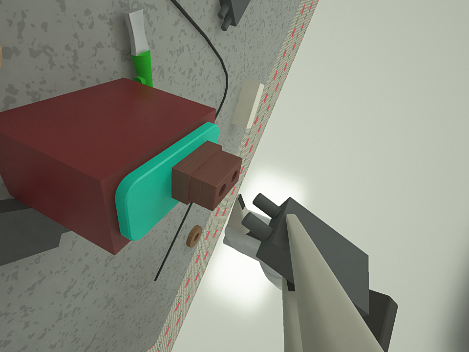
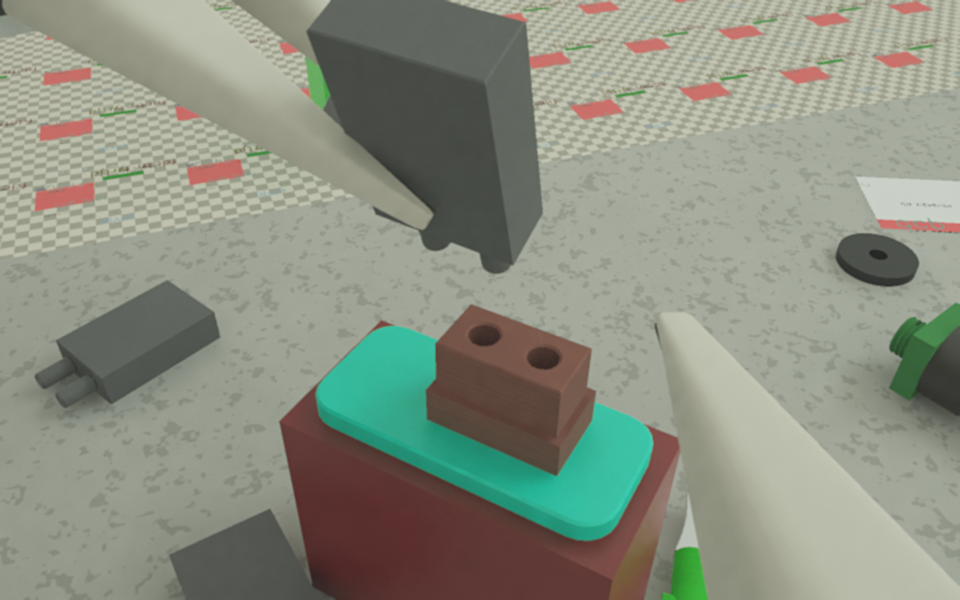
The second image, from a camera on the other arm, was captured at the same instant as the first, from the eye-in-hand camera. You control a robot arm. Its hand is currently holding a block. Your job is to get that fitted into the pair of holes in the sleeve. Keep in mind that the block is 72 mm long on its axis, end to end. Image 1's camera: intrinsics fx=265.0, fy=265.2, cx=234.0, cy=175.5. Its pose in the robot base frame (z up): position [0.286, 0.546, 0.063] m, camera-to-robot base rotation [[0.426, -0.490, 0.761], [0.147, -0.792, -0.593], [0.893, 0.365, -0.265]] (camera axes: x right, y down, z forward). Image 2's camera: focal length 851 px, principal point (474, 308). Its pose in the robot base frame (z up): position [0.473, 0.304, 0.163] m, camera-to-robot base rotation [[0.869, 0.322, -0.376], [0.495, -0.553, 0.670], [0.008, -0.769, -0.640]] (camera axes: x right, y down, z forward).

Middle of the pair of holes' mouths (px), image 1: (228, 183)
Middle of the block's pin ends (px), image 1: (250, 207)
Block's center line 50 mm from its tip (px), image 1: (325, 263)
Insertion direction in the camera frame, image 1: [-0.89, -0.36, 0.27]
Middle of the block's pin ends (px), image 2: (466, 250)
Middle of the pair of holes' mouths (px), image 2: (513, 345)
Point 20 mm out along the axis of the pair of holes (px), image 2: (516, 282)
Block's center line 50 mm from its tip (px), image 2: (433, 110)
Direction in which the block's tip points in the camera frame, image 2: [0.12, 0.49, 0.86]
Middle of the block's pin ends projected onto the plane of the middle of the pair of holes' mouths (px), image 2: (466, 314)
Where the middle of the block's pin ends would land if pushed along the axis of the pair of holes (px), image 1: (216, 192)
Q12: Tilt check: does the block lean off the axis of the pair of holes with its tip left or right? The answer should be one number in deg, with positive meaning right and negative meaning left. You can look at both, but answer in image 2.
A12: 7
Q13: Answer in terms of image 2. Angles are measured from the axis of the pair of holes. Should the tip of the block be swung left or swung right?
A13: It should be swung left.
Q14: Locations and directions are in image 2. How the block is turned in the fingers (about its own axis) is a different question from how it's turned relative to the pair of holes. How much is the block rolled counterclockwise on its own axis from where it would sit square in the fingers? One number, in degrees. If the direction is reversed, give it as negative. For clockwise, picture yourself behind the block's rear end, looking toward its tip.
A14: 1
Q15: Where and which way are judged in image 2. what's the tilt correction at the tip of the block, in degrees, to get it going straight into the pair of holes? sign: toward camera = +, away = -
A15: +21°
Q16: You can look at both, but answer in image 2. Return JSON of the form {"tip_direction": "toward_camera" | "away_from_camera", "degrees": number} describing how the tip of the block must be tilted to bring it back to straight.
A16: {"tip_direction": "toward_camera", "degrees": 21}
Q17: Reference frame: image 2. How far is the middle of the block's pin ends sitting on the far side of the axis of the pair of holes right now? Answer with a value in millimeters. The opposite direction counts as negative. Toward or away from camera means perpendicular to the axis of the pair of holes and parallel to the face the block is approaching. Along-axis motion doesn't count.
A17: 11.5
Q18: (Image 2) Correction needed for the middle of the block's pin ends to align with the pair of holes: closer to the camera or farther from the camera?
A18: Closer
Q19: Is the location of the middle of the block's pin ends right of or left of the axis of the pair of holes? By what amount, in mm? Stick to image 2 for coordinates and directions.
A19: Left, 12.1 mm
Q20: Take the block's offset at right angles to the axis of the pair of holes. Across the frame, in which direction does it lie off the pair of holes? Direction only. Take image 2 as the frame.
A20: left
